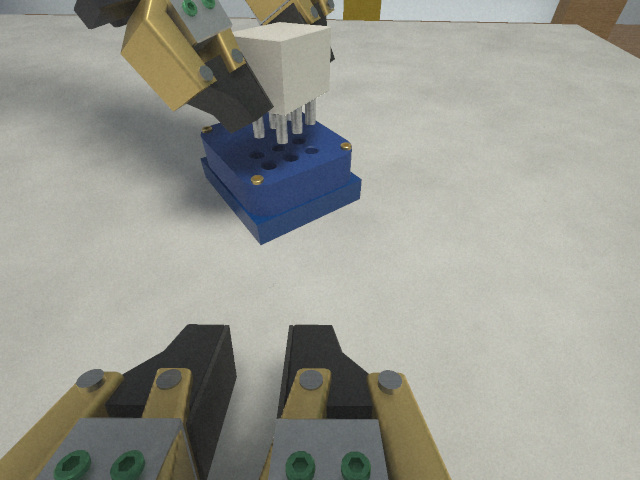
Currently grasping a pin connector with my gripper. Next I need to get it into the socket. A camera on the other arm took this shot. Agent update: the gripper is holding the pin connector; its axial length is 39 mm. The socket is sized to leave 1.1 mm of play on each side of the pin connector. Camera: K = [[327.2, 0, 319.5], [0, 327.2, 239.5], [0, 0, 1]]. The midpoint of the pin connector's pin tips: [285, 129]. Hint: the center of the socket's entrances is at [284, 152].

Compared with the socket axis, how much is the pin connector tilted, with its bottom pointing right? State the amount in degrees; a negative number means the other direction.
-1

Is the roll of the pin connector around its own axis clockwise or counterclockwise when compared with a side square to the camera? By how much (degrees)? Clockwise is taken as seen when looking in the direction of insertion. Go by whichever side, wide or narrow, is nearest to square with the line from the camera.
clockwise, 34°

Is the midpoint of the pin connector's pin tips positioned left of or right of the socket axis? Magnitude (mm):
right, 1.6 mm

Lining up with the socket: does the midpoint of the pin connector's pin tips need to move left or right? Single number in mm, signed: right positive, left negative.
-1.6

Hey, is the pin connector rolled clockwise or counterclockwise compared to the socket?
counterclockwise

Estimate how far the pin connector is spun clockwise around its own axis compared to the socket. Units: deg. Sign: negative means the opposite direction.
-27

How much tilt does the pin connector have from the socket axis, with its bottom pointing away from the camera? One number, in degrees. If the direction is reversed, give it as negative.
-4

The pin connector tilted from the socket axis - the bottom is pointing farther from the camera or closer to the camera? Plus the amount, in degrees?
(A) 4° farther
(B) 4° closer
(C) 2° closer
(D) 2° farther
B

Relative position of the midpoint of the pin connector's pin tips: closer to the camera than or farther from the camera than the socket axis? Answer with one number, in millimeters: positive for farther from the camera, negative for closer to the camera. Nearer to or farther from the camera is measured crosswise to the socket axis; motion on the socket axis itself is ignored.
-4.8

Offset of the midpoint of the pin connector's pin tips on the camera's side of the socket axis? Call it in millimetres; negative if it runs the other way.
4.8
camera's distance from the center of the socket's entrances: 16.9 cm
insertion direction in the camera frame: [0.01, 0.71, 0.70]
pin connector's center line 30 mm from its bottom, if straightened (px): [279, 57]
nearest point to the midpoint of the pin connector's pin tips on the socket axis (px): [282, 124]
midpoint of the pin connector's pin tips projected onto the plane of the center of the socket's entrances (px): [288, 156]
